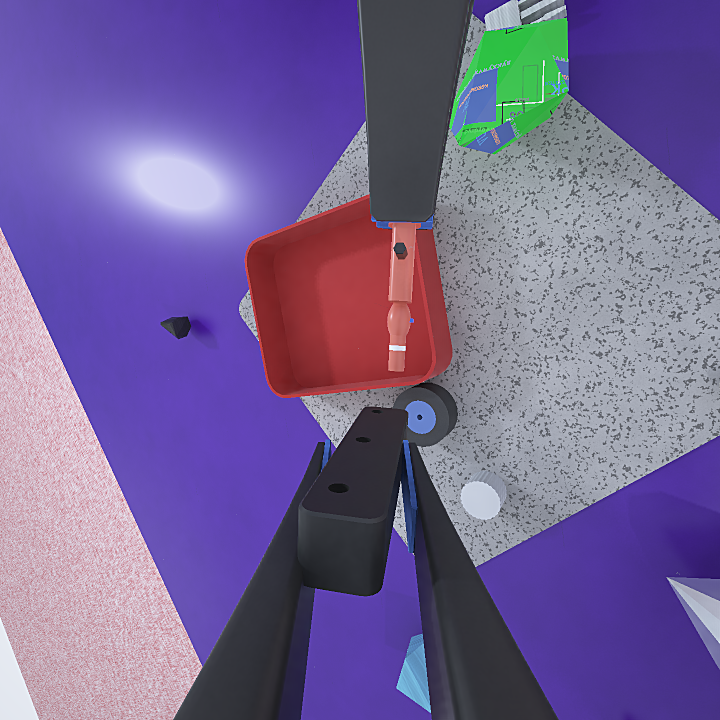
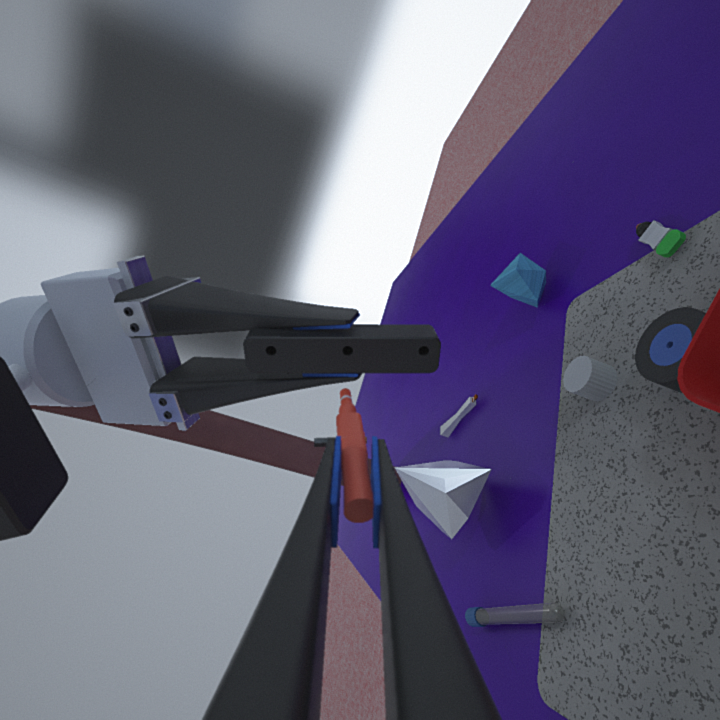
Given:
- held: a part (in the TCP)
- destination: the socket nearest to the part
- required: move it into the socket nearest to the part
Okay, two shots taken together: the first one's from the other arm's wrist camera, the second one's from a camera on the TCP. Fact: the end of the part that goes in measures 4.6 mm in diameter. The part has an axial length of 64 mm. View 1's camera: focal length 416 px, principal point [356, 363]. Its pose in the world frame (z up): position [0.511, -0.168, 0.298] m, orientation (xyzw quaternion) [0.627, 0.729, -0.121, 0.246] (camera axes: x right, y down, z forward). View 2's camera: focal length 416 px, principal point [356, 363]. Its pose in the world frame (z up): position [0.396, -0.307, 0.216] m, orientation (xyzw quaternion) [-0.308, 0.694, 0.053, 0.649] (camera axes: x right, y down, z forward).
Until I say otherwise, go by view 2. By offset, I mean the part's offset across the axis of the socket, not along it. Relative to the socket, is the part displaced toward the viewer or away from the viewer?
Away from the viewer

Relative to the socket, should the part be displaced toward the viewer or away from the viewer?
Toward the viewer

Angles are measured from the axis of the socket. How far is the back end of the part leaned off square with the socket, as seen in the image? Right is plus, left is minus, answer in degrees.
4°

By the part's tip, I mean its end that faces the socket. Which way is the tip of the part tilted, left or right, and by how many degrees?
Left, 4 degrees

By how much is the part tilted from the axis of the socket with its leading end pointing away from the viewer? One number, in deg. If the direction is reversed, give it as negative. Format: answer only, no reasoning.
1

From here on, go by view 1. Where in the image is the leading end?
[396, 370]

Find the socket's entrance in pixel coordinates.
[363, 439]

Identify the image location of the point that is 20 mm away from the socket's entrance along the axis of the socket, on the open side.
[366, 374]

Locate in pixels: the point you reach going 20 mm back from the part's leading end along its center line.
[400, 300]

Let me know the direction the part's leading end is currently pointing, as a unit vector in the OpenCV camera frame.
[-0.05, 1.00, 0.08]

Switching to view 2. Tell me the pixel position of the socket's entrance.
[347, 350]

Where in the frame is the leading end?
[345, 392]

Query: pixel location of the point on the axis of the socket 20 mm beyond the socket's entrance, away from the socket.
[347, 371]

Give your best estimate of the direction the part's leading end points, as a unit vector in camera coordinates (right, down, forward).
[-0.09, -0.44, 0.89]

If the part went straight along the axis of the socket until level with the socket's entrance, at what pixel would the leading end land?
[345, 368]

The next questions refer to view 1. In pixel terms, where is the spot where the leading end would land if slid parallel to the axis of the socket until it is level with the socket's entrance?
[391, 443]
